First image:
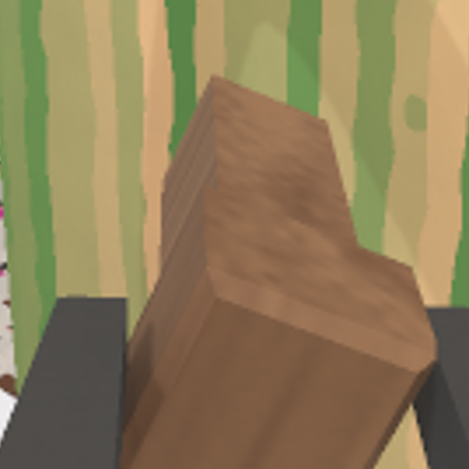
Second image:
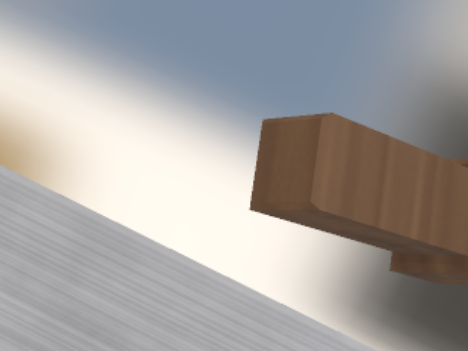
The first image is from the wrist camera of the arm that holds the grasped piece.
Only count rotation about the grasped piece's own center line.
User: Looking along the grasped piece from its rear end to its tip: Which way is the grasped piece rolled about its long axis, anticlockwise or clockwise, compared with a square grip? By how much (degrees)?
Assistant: 21° clockwise
